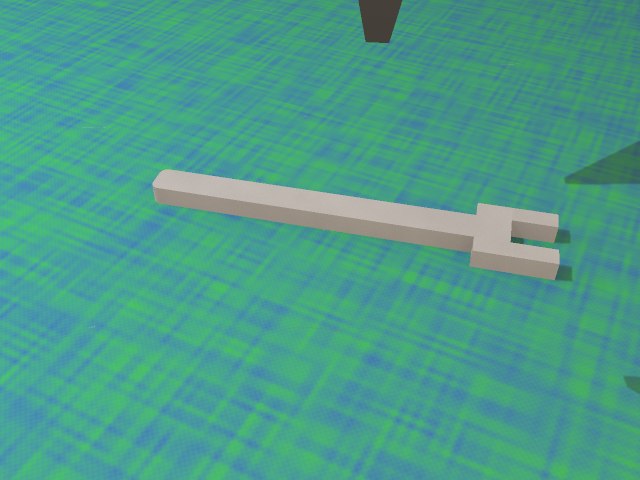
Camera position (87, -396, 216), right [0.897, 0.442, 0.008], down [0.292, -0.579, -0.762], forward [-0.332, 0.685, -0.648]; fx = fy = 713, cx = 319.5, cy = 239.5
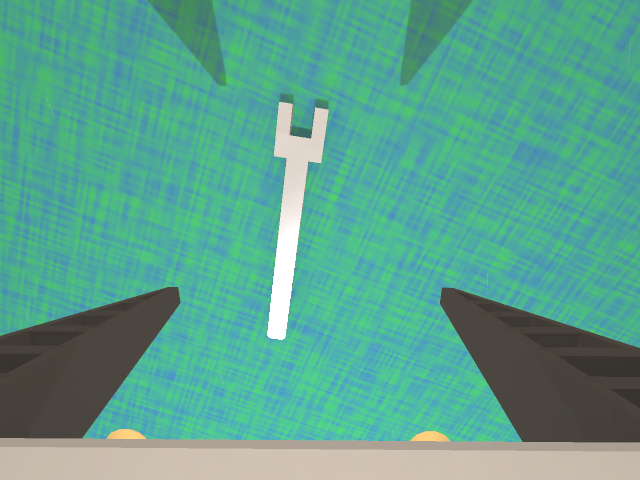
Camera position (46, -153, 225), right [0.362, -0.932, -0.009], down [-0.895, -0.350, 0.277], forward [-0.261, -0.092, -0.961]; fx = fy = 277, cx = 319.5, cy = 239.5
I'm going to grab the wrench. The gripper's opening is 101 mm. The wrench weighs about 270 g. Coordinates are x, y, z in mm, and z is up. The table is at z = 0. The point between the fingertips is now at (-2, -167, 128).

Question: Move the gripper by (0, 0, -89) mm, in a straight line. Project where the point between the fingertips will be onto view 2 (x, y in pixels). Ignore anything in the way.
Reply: (315, 235)

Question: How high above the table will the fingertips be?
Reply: 39 mm

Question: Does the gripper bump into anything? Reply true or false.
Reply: false

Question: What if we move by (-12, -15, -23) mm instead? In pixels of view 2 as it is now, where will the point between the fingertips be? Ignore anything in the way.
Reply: (332, 304)

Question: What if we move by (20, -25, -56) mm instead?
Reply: (367, 234)
